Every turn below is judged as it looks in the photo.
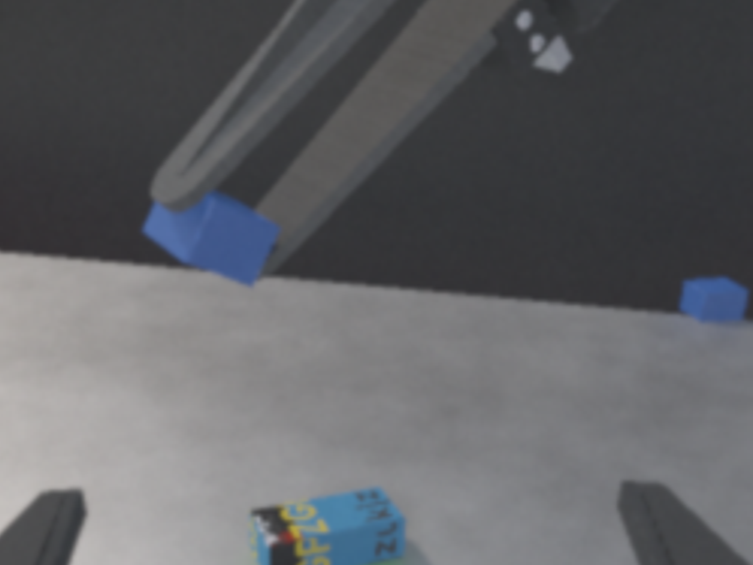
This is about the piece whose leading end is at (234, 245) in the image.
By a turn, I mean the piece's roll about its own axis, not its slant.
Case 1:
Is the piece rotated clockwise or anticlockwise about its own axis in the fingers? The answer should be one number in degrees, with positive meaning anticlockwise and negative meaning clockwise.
20
